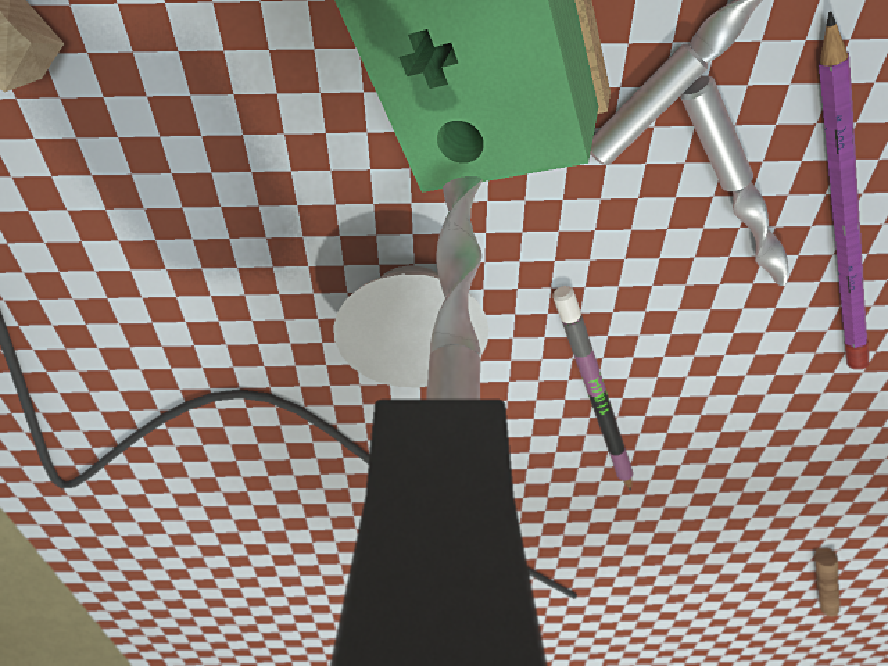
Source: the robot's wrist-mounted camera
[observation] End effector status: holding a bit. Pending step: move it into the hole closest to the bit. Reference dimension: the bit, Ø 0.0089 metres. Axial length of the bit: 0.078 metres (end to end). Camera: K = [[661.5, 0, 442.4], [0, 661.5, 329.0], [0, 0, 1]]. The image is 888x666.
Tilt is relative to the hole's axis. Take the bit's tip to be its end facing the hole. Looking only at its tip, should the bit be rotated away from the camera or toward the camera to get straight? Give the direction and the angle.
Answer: Away from the camera, 3°
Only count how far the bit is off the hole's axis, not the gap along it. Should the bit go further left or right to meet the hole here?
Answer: left
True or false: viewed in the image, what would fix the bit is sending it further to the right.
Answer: False
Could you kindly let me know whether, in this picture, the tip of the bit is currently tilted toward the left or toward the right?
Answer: The tip is tilted toward the left.
